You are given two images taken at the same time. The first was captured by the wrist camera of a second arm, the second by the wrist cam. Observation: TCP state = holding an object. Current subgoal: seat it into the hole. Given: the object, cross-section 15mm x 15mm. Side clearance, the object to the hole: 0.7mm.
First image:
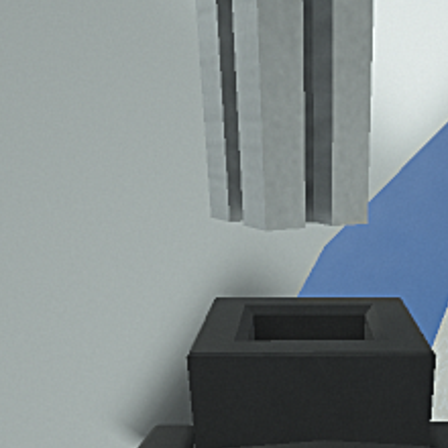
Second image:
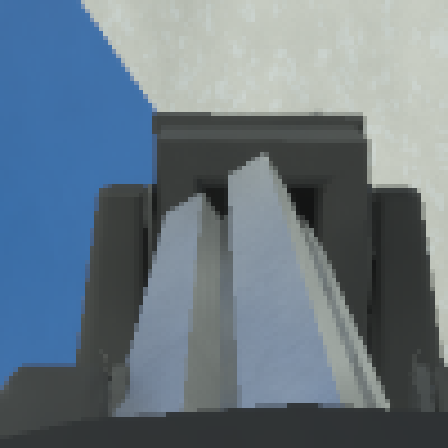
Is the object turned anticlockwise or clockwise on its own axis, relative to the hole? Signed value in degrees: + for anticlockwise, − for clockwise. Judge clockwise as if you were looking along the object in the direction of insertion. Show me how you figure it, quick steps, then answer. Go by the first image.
Across its tip, its midline runs from (236, 223) to (334, 217)
Matched to the hole, that would run from (230, 219) to (344, 220)
So it's rolled about 31° anticlockwise
Answer: 31
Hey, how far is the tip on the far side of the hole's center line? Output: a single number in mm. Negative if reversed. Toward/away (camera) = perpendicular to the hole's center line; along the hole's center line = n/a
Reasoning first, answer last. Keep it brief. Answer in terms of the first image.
Tip at (287, 220), hole at (310, 320)
Gap along the axis ≈ 12.4 mm
Pushed straight in, it lands at (289, 313)
Its miss has a component of 6.7 px further from the camera
Scale that way ≈ 1.84 px/mm
Offset = 6.7 / 1.84 = 3.6 mm
Answer: 3.6
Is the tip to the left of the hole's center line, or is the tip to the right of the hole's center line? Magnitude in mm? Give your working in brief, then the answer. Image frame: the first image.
Tip at (287, 220), hole at (310, 320)
Gap along the axis ≈ 12.4 mm
Pushed straight in, it lands at (289, 313)
Its miss has a component of 20.6 px to the left
Scale that way ≈ 7.26 px/mm
Offset = 20.6 / 7.26 = 2.8 mm
Answer: left, 2.8 mm
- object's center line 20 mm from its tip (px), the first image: (283, 40)
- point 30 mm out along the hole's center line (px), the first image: (308, 62)
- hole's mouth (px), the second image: (264, 246)
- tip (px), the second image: (245, 233)
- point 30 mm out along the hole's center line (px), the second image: (272, 285)
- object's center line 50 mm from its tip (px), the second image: (254, 309)
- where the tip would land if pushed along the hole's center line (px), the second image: (244, 219)
